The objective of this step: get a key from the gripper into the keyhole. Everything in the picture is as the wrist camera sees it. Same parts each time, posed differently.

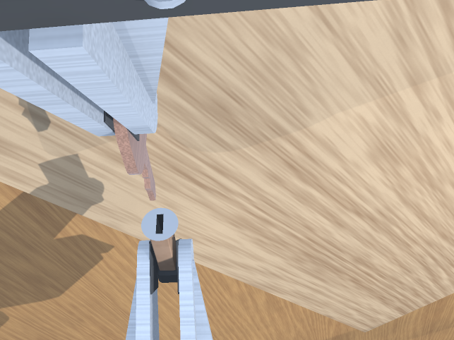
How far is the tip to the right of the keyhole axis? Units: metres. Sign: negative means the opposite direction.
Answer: 0.0000
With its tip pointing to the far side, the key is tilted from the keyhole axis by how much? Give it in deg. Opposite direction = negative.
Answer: 0
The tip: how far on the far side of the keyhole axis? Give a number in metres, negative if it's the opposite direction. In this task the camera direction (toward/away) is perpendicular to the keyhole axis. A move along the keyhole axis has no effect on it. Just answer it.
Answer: 0.0000
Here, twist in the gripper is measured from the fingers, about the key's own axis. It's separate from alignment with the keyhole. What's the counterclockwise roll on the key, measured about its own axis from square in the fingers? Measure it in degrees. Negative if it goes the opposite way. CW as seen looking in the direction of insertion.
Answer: 0
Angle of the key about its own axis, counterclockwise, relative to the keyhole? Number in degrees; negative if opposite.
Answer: 0

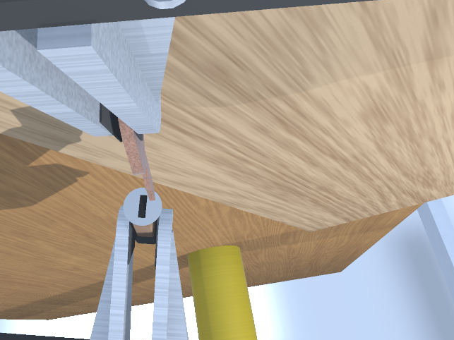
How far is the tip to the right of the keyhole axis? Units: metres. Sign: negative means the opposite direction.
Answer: 0.0036
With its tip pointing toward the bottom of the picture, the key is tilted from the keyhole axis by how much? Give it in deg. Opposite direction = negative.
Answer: 19
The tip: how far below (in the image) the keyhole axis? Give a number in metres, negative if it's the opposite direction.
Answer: -0.0010
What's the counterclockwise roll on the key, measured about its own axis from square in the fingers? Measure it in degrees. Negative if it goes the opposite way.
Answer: 7
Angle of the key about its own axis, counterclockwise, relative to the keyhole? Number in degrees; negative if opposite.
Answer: 11

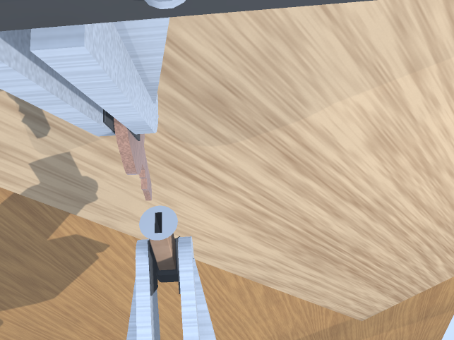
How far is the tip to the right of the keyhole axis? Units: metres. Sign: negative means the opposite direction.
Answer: -0.0009
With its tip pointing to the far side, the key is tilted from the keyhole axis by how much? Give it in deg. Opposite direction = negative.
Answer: -1
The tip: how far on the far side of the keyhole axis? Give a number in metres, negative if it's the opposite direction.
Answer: 0.0032
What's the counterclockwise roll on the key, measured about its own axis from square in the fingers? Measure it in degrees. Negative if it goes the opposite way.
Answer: 0
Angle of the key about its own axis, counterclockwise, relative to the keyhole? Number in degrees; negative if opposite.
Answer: -2

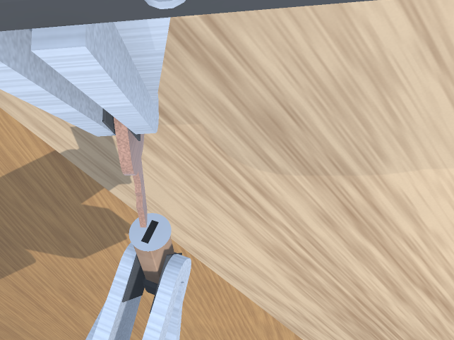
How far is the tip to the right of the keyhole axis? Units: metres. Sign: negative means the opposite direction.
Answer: -0.0013
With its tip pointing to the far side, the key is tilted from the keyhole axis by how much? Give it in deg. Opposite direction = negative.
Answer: -15
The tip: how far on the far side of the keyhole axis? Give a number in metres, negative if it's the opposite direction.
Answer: 0.0006
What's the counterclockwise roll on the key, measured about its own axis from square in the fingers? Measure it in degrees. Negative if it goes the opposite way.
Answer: 0
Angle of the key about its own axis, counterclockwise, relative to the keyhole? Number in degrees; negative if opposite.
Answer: 22

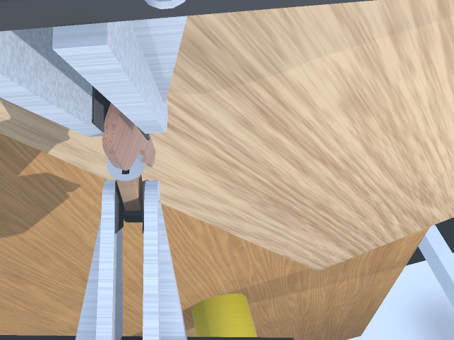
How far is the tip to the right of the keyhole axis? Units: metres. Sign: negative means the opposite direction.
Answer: 0.0083
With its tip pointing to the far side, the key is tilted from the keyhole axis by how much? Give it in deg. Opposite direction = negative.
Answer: 10
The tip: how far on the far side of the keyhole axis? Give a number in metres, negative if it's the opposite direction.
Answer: -0.0020
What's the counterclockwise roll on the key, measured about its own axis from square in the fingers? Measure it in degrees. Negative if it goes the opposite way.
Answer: -18
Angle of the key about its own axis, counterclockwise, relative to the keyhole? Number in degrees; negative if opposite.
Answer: -17

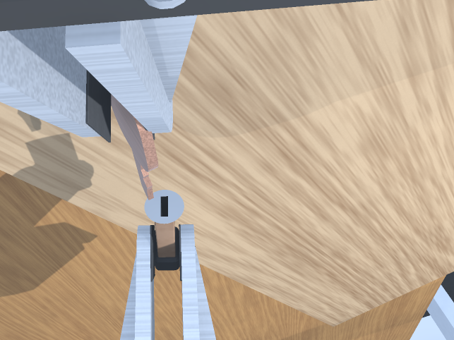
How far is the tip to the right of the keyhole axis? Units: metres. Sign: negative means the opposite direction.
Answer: -0.0044
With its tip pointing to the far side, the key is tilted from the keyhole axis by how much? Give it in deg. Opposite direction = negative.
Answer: 0
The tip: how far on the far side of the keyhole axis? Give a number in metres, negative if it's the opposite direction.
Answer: 0.0013
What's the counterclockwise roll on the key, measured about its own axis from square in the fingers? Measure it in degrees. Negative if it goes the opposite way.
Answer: 28
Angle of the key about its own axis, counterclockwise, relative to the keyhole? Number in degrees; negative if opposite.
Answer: 26

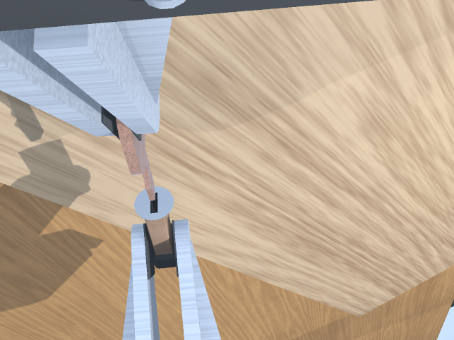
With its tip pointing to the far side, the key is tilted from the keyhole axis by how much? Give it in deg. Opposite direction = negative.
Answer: 0
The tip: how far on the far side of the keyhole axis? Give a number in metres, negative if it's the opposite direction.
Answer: -0.0002
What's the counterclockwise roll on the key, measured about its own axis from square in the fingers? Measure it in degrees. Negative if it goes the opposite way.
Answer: 4
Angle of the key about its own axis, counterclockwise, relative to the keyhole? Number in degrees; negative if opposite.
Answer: 0

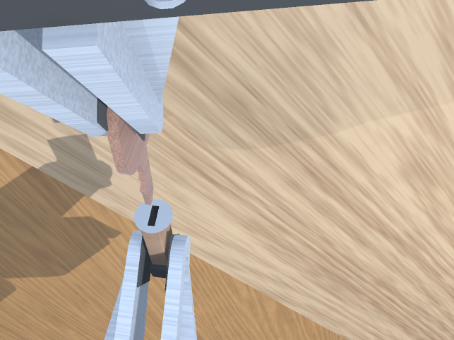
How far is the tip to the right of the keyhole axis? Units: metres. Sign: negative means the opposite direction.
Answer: -0.0002
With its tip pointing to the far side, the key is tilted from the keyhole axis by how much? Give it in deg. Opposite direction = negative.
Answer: -2
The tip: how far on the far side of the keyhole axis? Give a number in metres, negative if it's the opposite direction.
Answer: -0.0001
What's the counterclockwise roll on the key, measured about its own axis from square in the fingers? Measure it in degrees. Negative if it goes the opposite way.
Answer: -11
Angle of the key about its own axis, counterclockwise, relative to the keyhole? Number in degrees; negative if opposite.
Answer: -2
